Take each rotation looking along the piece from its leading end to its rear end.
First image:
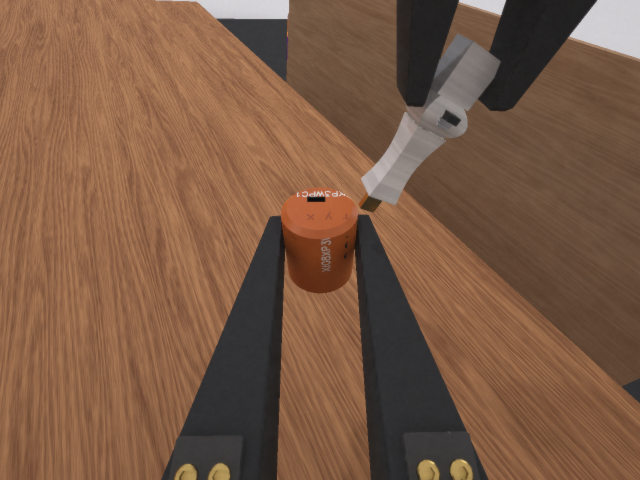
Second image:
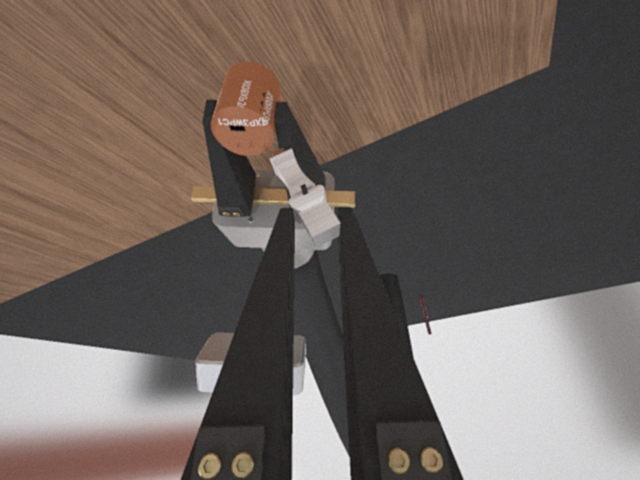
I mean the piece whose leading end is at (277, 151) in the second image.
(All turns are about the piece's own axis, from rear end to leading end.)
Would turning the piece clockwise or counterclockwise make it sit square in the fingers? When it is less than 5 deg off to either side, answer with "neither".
counterclockwise
